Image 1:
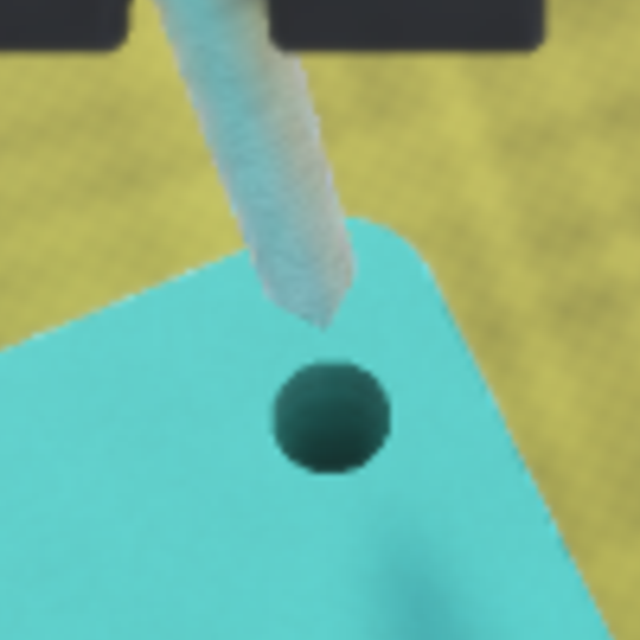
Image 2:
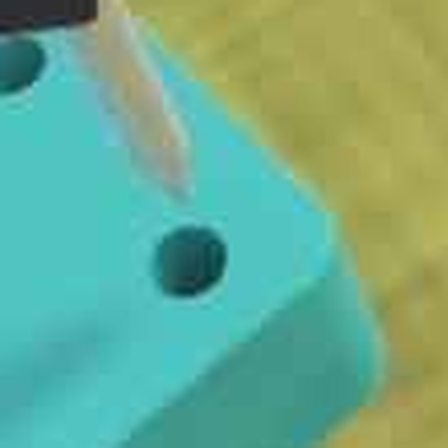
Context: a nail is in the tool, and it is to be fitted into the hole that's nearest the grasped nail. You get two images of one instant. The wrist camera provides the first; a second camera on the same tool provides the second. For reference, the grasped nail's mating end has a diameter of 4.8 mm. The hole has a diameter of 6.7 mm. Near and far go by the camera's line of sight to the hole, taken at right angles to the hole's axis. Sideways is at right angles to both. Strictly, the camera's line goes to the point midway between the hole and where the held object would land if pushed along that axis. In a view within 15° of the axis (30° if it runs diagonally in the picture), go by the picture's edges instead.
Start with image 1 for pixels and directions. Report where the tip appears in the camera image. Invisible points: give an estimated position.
(324, 322)

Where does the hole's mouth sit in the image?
(331, 417)

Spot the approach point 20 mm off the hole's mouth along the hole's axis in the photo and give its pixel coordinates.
(312, 277)

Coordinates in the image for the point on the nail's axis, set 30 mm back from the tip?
(234, 49)

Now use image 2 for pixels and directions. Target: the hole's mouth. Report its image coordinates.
(187, 261)

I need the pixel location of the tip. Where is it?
(184, 200)

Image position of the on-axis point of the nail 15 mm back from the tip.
(122, 81)

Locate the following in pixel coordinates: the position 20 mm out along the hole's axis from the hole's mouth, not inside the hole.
(110, 131)

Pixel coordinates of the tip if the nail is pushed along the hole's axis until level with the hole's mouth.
(213, 252)

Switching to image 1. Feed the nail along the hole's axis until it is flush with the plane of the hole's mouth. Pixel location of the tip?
(331, 378)

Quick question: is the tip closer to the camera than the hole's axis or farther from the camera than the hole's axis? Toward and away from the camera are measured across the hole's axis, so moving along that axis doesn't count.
farther

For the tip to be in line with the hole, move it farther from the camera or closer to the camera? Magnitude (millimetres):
closer, 2.2 mm

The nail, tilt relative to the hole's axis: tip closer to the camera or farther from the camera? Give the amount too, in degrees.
closer, 1°
